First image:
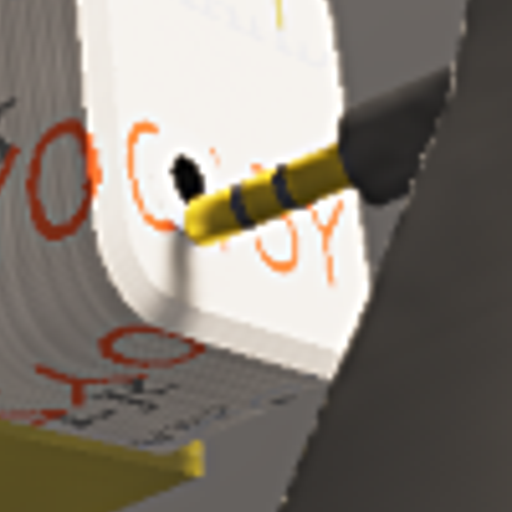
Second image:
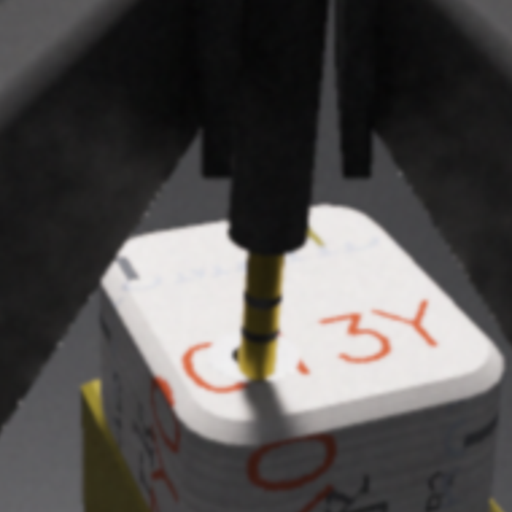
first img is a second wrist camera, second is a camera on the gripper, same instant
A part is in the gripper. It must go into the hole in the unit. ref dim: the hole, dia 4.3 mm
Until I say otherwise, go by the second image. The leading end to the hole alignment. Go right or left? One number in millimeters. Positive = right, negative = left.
-0.3
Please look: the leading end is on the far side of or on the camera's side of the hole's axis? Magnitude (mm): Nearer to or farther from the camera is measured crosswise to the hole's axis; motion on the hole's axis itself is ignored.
camera's side, 4.4 mm
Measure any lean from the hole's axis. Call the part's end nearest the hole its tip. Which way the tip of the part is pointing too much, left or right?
It points too much to the left.
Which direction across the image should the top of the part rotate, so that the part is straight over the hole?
Left
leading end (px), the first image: (193, 227)
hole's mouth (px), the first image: (188, 182)
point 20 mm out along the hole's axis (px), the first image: (421, 74)
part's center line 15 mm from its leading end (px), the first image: (377, 151)
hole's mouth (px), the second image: (253, 355)
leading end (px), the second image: (256, 373)
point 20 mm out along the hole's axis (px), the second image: (259, 161)
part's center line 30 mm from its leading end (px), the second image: (281, 65)
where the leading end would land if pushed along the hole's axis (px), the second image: (256, 383)
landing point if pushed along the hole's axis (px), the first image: (181, 232)
